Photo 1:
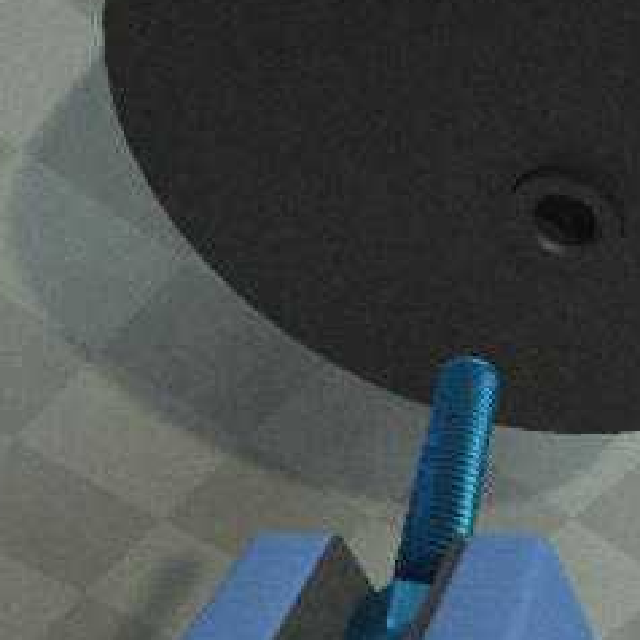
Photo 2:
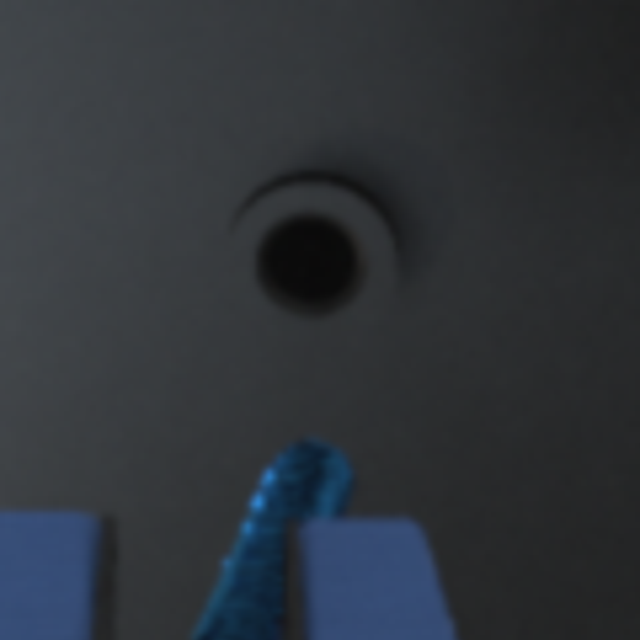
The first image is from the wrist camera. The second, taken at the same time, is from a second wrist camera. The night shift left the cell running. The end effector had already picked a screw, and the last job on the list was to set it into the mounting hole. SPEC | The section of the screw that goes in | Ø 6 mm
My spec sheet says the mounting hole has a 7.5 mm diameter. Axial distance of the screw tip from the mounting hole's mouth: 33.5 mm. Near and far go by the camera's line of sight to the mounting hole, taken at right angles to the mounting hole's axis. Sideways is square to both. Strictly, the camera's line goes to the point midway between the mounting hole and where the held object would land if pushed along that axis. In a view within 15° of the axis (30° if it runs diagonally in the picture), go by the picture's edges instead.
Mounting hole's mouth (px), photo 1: [563, 225]
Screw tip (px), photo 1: [471, 376]
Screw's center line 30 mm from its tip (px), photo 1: [428, 582]
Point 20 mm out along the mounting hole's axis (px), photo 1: [530, 320]
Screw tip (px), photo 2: [313, 476]
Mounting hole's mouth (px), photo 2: [311, 264]
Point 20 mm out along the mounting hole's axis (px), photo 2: [293, 361]
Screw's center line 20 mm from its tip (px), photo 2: [257, 611]
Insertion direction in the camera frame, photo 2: [0.13, -0.43, 0.90]
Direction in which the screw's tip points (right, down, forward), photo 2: [0.24, -0.42, 0.88]
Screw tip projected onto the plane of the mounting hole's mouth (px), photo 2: [340, 298]
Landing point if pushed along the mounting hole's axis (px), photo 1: [537, 207]
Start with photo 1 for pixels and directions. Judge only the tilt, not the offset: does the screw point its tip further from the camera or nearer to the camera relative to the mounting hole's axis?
Further
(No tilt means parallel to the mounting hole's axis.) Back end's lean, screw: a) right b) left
a
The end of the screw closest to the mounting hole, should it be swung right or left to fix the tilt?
It should be swung right.
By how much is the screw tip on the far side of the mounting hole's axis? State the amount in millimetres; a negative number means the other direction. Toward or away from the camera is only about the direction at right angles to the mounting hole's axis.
-1
